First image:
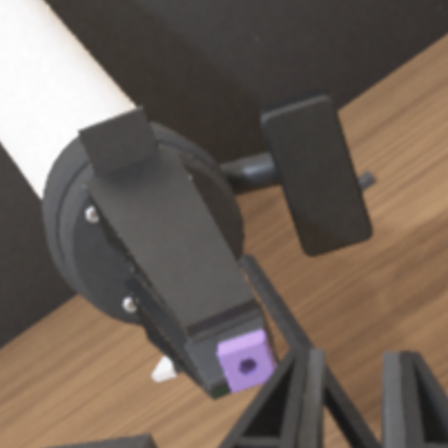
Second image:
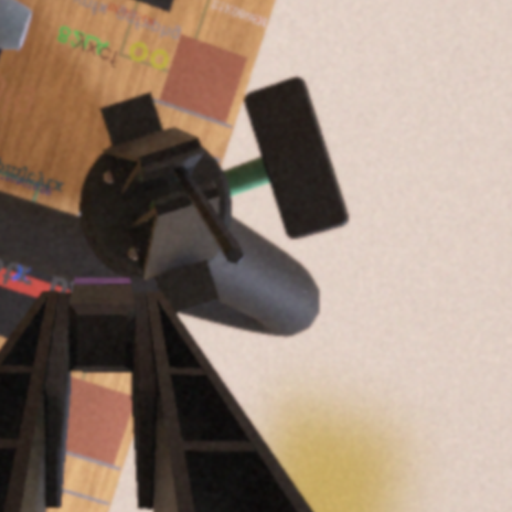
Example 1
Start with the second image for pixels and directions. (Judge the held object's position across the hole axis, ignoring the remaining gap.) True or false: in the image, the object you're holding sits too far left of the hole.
False

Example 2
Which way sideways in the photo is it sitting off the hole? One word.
right

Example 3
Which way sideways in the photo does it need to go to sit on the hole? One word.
left

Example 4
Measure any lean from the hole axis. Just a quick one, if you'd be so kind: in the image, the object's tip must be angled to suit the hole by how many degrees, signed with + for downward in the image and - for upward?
-9°

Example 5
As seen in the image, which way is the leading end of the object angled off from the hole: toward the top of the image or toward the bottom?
bottom

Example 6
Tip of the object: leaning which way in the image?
Right

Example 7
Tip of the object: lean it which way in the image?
Left

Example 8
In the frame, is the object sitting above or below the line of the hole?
Above
